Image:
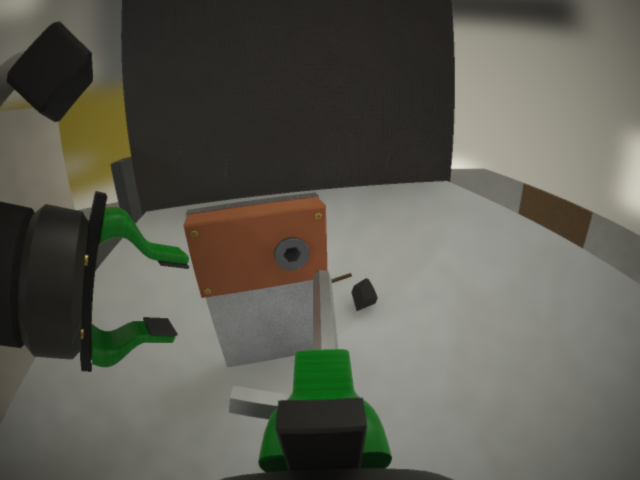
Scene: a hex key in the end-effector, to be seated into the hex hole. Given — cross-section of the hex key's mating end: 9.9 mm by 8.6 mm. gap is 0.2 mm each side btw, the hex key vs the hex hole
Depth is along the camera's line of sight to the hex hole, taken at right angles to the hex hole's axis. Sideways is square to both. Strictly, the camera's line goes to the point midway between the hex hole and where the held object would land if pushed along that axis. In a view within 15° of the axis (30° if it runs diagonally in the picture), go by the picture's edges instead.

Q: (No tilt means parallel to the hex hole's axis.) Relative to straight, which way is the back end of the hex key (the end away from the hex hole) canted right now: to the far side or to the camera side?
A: Camera side
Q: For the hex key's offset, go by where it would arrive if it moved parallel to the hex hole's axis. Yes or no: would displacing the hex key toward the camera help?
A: Yes
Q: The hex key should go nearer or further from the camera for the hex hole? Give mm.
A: Nearer, 8.1 mm.
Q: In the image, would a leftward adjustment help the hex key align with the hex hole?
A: Yes
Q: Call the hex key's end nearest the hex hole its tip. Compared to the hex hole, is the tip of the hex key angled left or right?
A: Right.
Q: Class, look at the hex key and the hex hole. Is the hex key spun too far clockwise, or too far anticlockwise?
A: clockwise
